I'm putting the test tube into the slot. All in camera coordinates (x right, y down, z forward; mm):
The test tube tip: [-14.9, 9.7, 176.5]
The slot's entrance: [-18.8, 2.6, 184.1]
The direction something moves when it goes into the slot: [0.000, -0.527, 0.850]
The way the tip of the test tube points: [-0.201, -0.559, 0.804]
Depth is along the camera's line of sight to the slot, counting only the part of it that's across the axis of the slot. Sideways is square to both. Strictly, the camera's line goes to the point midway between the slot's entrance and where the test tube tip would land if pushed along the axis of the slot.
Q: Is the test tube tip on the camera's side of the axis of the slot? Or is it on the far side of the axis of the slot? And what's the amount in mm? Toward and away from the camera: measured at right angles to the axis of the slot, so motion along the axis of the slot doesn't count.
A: far side, 1.3 mm
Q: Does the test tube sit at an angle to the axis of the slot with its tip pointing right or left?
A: left
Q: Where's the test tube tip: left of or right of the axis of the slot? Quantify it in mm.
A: right, 4.1 mm
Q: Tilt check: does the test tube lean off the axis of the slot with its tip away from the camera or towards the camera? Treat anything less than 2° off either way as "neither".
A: neither
